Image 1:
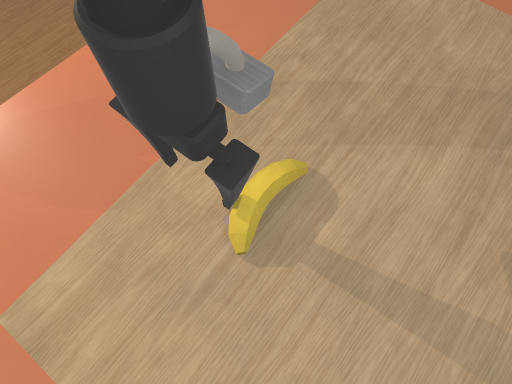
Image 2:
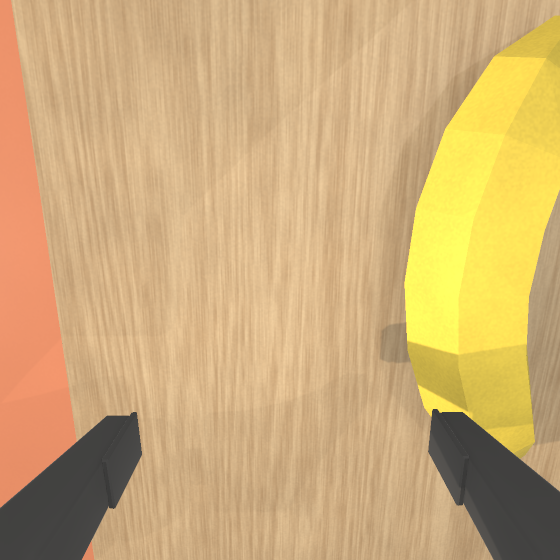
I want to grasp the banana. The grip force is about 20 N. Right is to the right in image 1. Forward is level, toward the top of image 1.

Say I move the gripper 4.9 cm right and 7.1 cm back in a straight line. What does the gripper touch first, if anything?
Nothing
